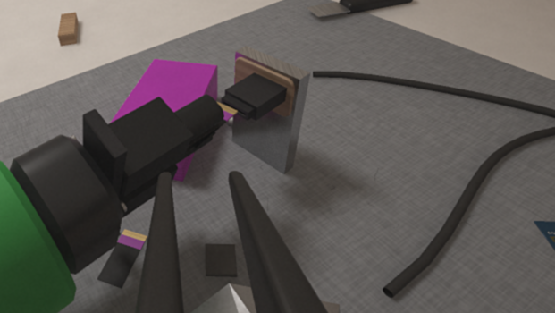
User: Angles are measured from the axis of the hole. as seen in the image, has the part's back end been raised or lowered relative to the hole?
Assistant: it's been lowered.
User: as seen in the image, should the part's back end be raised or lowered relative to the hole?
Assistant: it should be raised.
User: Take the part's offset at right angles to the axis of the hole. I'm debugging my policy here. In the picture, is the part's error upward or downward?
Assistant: Upward
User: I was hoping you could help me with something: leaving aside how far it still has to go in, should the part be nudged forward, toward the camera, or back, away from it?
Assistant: back
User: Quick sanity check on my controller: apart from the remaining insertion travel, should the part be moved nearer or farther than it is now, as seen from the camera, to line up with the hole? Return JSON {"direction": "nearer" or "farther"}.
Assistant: {"direction": "farther"}
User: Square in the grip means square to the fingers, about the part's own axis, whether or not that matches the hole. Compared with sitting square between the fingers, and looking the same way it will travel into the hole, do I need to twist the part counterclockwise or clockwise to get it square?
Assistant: clockwise
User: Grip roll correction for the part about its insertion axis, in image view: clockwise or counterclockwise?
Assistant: clockwise
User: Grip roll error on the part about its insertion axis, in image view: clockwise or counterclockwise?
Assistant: counterclockwise
